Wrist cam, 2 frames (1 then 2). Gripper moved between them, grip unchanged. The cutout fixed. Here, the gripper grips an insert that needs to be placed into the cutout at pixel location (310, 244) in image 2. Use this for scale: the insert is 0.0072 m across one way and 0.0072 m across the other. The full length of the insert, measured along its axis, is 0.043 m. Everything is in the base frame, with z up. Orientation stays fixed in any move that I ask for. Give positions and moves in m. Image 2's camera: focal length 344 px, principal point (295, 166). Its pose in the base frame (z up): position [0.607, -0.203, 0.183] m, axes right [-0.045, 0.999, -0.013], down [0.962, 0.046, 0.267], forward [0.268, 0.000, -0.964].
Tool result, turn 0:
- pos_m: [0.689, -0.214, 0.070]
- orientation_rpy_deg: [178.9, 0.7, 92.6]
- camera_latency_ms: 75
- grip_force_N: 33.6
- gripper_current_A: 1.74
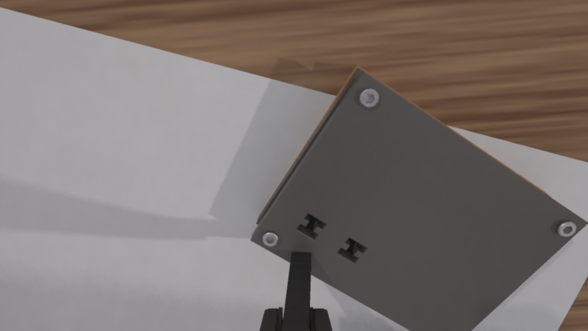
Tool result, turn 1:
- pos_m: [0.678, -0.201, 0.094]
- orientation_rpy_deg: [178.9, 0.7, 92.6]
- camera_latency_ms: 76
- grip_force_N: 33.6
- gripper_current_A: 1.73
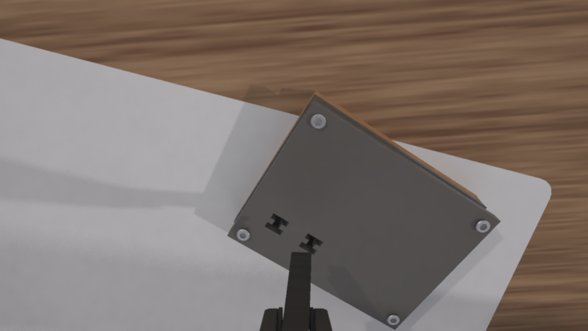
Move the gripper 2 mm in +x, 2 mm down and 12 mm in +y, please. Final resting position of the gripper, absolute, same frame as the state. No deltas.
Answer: [0.680, -0.189, 0.092]
